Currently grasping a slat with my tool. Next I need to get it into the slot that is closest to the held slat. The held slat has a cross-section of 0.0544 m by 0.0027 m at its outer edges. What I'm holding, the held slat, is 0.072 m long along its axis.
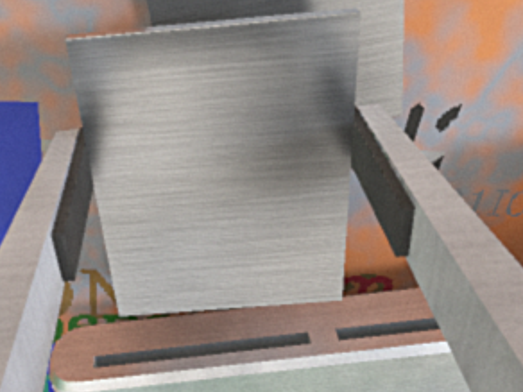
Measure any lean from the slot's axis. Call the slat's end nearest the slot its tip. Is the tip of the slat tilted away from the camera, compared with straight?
No
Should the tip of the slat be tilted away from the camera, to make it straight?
Yes
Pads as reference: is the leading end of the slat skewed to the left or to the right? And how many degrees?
0°
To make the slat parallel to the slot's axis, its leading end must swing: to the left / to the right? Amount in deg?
Right, 2°
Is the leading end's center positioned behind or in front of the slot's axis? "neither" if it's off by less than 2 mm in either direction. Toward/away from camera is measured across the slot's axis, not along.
Behind
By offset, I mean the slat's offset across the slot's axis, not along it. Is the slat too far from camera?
Yes
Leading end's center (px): (229, 304)
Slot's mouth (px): (201, 350)
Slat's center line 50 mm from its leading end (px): (217, 128)
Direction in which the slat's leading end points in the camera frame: [0.09, 0.86, 0.50]
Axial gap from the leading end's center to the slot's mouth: 12.3 mm
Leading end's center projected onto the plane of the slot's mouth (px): (233, 337)
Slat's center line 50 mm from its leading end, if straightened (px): (209, 133)
